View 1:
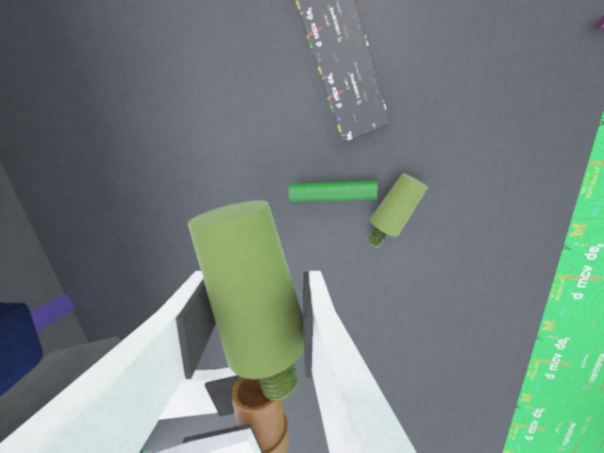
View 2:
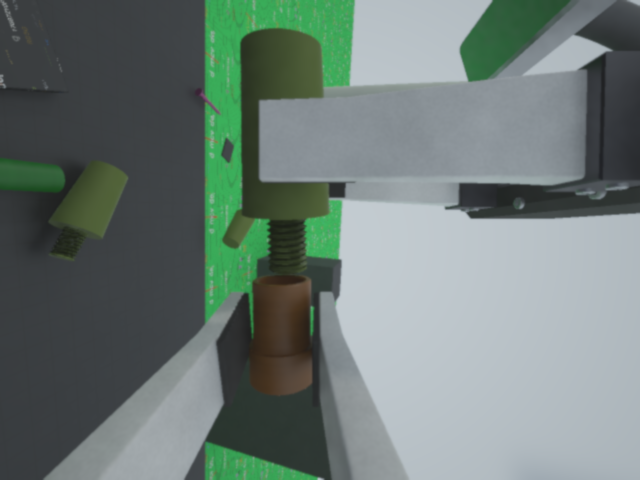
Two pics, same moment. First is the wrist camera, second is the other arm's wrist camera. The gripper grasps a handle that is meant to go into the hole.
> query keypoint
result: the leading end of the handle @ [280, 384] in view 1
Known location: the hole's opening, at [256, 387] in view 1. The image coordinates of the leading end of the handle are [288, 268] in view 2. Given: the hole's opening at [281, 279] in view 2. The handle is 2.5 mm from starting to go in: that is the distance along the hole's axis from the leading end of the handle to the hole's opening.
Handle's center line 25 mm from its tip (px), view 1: [266, 338]
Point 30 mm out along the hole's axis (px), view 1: [250, 331]
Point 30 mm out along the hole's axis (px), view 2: [281, 198]
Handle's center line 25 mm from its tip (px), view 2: [286, 207]
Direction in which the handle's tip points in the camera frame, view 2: [0.00, 0.97, 0.23]
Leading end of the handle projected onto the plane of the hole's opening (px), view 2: [288, 274]
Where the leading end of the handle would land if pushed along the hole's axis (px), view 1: [280, 388]
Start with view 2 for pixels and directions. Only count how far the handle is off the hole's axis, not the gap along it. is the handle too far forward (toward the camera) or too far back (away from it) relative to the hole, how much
too far back, 10.3 mm
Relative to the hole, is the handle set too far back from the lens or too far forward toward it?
Too far back from the lens, 10.3 mm.
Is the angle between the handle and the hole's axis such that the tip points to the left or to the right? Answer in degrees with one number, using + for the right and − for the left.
1
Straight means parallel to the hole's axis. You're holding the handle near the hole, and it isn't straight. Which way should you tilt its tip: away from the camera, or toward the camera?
toward
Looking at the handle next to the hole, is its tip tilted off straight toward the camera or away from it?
Its tip is tilted off away from the camera.
